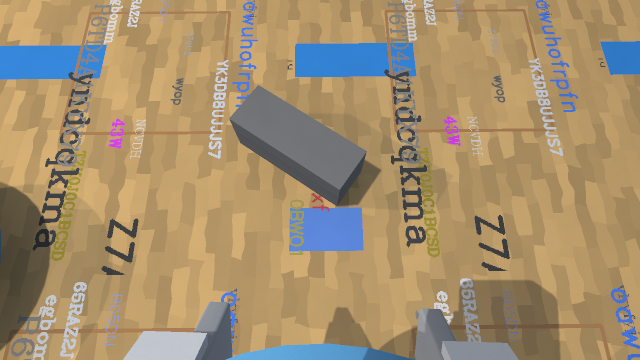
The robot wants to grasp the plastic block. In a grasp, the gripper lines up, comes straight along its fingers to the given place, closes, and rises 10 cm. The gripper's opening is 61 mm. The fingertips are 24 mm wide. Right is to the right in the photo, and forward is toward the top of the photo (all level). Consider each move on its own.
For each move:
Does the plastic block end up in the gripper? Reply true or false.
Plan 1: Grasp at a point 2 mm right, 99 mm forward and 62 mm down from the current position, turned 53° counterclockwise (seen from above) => false
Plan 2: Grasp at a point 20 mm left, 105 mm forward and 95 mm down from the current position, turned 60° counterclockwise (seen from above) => true
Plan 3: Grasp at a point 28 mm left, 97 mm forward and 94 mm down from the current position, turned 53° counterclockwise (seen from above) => false
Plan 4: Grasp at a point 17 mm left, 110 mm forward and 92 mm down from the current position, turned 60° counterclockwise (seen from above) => true
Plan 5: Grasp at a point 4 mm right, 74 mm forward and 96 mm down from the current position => false
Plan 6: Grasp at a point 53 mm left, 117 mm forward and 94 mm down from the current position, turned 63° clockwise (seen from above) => false
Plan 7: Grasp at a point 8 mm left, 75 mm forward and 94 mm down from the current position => false
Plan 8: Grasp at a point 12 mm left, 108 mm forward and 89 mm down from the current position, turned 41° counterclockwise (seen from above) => true
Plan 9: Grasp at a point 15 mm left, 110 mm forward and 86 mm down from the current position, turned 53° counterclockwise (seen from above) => true
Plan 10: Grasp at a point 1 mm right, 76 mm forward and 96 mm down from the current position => false
